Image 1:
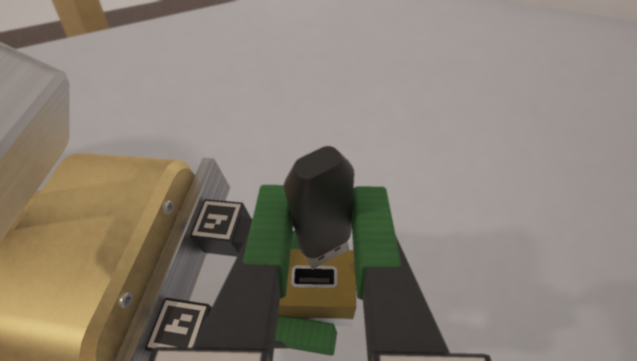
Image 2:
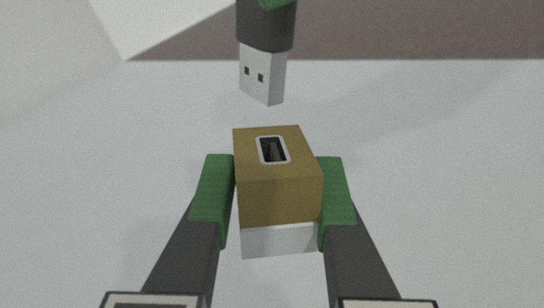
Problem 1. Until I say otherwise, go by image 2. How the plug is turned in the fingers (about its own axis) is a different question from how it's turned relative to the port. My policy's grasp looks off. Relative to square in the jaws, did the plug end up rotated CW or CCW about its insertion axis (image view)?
CCW

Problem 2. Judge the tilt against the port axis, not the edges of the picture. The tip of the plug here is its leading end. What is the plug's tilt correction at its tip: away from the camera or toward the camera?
The tip needs 2° toward the camera.

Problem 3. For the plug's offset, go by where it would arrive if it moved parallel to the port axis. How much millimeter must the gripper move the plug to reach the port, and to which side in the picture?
3 mm to the right

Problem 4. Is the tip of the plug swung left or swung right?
It's swung left.

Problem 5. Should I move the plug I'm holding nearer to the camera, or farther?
I should move it nearer.

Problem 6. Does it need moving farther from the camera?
No.

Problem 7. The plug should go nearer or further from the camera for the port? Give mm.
Nearer, 3 mm.

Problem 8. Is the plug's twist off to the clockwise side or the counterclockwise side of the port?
counterclockwise

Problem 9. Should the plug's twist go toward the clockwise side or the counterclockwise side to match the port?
clockwise

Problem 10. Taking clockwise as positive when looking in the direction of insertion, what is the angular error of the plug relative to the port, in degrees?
-30°
